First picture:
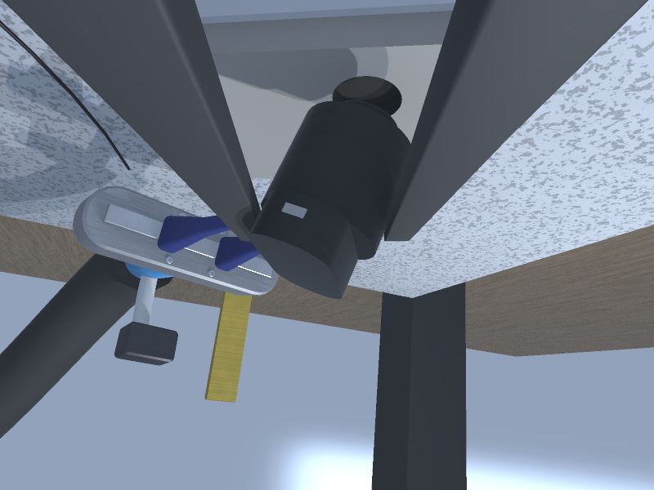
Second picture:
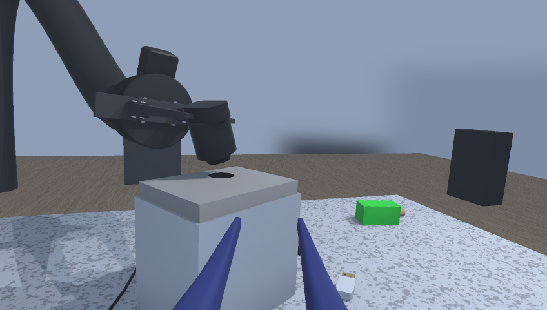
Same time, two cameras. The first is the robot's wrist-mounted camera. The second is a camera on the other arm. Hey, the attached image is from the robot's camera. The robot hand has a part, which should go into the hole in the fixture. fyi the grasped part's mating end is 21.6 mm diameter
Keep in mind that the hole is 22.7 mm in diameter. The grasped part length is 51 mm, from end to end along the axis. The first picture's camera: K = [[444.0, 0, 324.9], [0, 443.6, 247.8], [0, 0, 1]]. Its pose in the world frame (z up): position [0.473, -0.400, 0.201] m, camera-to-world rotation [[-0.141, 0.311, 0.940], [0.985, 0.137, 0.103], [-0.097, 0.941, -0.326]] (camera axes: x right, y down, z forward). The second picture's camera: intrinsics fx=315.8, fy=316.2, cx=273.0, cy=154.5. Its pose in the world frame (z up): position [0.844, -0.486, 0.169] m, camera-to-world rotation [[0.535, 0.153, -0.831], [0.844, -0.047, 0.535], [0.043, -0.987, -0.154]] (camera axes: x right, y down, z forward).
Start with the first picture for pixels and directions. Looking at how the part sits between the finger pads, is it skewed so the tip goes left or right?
Right

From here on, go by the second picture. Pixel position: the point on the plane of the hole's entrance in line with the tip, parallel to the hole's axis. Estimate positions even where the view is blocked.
(218, 174)

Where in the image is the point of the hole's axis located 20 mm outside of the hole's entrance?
(221, 152)

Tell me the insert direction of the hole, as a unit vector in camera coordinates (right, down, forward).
[-0.04, 0.99, 0.15]

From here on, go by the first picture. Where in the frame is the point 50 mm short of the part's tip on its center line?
(299, 268)

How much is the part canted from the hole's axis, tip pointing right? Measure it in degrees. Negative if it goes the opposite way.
+18

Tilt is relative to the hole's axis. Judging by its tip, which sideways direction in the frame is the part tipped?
Right

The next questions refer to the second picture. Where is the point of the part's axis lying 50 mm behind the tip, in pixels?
(204, 104)

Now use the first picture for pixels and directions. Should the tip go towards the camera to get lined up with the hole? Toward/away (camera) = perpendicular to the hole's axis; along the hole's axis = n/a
No

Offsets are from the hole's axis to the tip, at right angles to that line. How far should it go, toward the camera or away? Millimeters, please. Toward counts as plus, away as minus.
-5.4 mm

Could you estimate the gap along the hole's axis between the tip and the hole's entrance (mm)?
12.8 mm

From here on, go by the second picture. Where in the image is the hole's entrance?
(221, 175)

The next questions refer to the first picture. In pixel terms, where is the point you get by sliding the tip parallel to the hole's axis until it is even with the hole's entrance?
(369, 89)

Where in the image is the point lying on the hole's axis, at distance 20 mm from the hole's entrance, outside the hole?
(362, 153)

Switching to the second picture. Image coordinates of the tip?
(218, 159)

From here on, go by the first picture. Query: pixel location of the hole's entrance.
(366, 100)

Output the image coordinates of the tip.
(366, 123)

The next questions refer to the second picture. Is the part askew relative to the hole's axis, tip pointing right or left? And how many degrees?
Right, 14°

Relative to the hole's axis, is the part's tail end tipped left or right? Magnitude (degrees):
Left, 14°

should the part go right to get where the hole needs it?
yes
